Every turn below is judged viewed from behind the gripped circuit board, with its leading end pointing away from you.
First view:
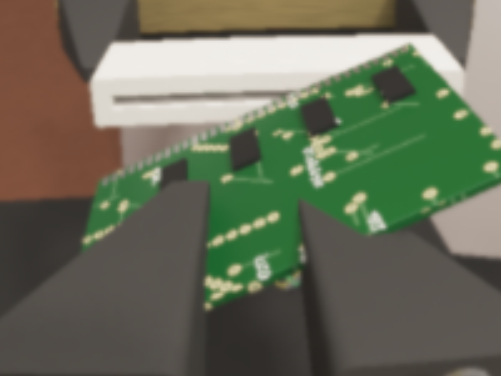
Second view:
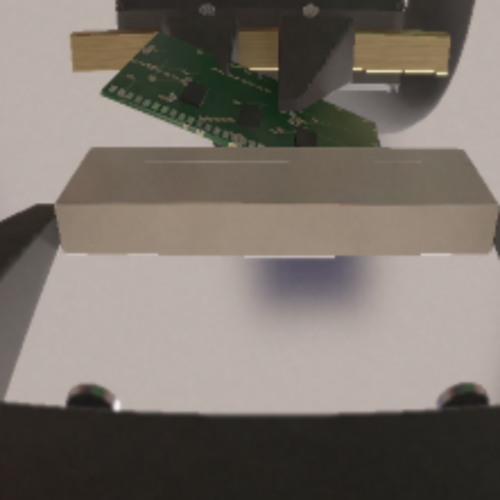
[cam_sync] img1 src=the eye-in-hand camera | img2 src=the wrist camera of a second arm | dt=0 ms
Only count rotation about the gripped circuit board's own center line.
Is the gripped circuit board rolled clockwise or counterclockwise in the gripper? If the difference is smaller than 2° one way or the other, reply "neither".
counterclockwise

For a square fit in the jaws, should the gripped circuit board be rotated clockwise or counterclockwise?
clockwise
